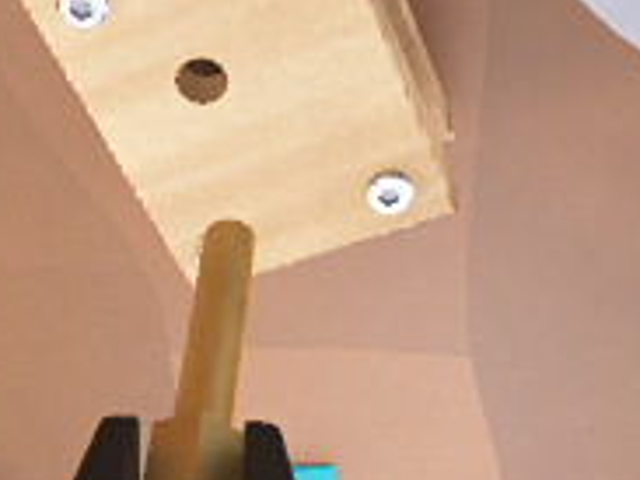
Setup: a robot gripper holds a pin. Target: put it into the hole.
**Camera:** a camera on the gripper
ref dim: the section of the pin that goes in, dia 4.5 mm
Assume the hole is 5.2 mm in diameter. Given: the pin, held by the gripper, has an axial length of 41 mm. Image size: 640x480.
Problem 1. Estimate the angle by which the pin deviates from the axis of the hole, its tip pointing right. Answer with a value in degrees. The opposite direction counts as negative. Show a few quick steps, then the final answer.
Tip at (230, 236)
20 mm back along its center line: (205, 400)
If it were straight, that would be at (215, 401)
The difference has a component of 10.7 px left
At about 13.03 px/mm, that's 10.7 / 13.03 = 0.8 mm
Its tail end leans asin(0.8 / 20) = 2° that way, so its tip points right
So: 2

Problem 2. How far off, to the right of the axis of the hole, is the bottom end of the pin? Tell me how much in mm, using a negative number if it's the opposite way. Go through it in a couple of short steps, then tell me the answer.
Tip at (230, 236), hole at (201, 81)
Gap along the axis ≈ 24.2 mm
Pushed straight in, it lands at (244, 77)
Its miss has a component of 42.0 px right
Scale that way ≈ 10.32 px/mm
Offset = 42.0 / 10.32 = 4.1 mm
So: 4.1
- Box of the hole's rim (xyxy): [175, 57, 228, 104]
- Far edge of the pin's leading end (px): (228, 252)
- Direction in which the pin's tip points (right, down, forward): [0.12, -0.75, 0.65]
